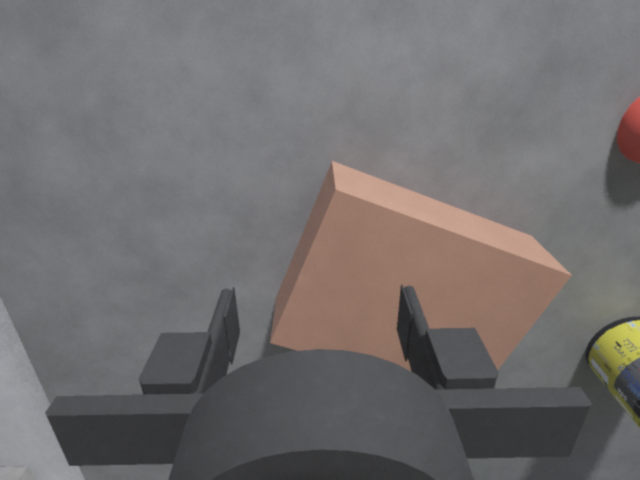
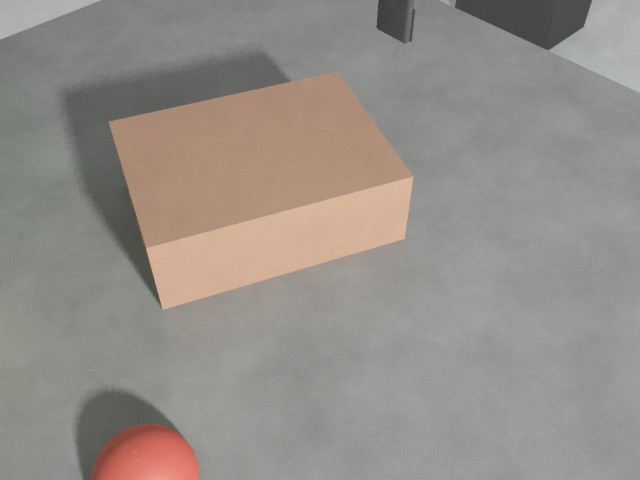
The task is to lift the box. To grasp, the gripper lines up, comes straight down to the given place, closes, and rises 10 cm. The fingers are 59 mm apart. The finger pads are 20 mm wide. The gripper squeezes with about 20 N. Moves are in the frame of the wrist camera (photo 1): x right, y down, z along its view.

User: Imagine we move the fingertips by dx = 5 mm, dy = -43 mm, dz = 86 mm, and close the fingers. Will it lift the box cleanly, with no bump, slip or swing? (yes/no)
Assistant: no
